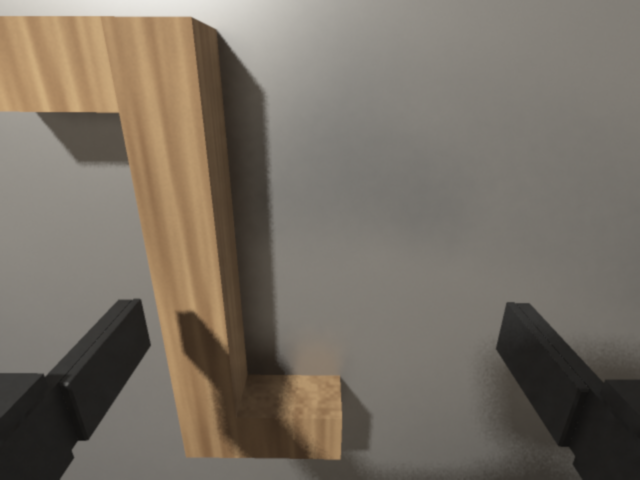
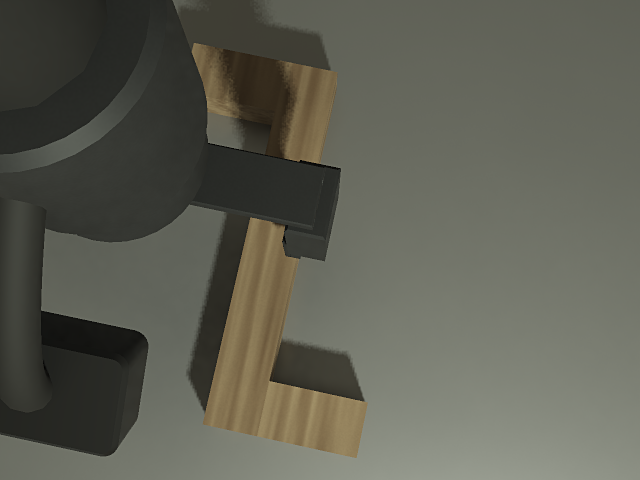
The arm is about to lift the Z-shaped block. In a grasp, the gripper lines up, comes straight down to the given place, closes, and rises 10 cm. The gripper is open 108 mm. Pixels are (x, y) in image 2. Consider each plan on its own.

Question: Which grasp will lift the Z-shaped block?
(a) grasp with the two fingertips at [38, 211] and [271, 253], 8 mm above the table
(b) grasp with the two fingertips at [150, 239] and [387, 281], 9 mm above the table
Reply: (b)
